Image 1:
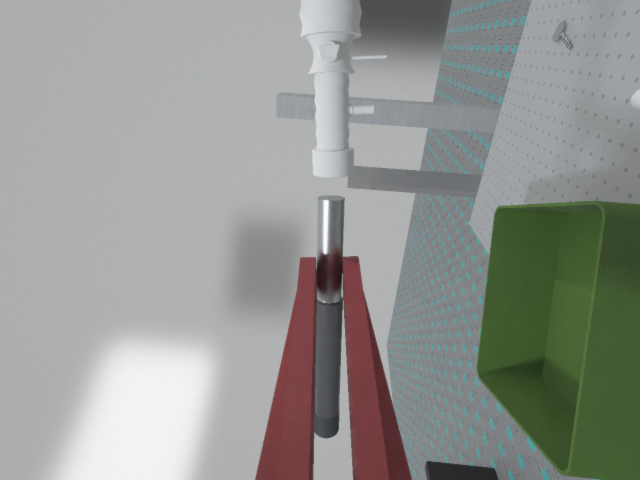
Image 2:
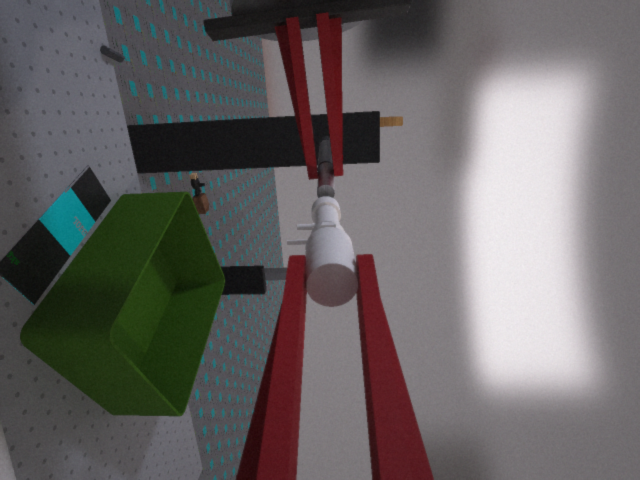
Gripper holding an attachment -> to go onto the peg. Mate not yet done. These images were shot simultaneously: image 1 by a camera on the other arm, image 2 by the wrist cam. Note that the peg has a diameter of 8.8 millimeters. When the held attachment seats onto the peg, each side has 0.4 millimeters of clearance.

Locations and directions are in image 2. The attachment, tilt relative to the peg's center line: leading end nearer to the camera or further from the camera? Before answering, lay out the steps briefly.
Leading end at [325, 209]
50 mm back along its center line: [330, 261]
If it were straight, that would be at [325, 268]
The difference has a component of 6.7 px nearer to the camera
At about 2.37 px/mm, that's 6.7 / 2.37 = 2.8 mm
Its rear end leans asin(2.8 / 50) = 3° that way, so its leading end points further from the camera
Answer: further

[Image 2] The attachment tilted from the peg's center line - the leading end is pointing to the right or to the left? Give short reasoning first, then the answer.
Leading end at [325, 209]
50 mm back along its center line: [330, 261]
If it were straight, that would be at [325, 268]
The difference has a component of 5.0 px to the right
At about 2.83 px/mm, that's 5.0 / 2.83 = 1.8 mm
Its rear end leans asin(1.8 / 50) = 2° that way, so its leading end points to the left
Answer: left

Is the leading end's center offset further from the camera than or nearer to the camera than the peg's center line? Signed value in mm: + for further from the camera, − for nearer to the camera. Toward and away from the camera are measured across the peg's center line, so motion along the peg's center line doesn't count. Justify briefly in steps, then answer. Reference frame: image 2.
Image 2: leading end at [325, 209], peg at [325, 193]
Image 1: leading end at [333, 174], peg at [331, 197]
Let g be the gap along the axis, d the offset away from image 2's camera, and s the offset to the right in image 2
s ≈ 0.0 mm
In image 2 it looks 7.6 mm out along the axis: 0.38 g + 0.93 d = 7.6
In image 1 it looks 7.8 mm out along the axis: 0.98 g + 0.2 d + 0.02 s = 7.8
Solving: g = 6.9 mm, d = 5.4 mm
Answer: 5.4

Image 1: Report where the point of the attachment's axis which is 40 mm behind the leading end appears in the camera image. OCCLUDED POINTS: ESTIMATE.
[330, 36]

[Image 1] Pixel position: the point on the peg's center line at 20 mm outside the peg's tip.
[332, 133]

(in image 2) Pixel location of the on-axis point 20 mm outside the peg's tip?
[325, 210]

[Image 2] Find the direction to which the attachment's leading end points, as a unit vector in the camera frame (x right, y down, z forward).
[-0.02, -0.44, 0.90]

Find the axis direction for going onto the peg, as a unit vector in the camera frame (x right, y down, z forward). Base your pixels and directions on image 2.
[0.01, -0.49, 0.87]

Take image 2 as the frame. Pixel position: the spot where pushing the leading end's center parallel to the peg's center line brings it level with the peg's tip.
[325, 203]

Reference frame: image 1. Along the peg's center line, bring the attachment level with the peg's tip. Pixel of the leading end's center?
[332, 194]

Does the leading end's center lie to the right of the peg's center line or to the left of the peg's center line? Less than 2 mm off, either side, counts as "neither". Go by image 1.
neither
